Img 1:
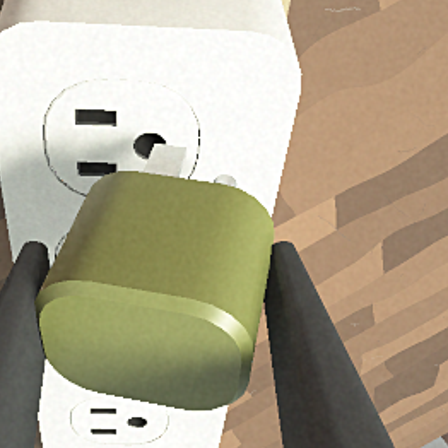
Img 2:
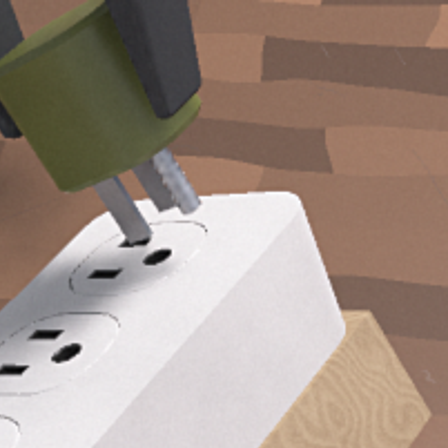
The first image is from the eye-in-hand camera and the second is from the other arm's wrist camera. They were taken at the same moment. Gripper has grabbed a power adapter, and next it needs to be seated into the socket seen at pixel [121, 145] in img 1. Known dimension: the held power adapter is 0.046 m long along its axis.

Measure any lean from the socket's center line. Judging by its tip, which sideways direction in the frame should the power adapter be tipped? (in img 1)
Left

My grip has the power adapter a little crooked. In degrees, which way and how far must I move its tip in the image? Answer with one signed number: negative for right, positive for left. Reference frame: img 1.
13°

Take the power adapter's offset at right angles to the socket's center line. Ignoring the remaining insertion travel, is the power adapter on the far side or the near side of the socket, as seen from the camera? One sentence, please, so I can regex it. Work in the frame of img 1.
It is on the far side.

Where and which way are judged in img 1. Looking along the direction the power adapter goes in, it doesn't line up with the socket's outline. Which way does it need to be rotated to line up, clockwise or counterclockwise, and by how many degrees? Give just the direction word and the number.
clockwise 3

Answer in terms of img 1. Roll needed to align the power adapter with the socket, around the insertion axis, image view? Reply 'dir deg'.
cw 3

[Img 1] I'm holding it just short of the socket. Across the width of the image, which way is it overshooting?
To the right.

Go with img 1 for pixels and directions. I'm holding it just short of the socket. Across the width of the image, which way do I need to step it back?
To the left.

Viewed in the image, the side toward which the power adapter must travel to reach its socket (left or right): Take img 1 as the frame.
Left
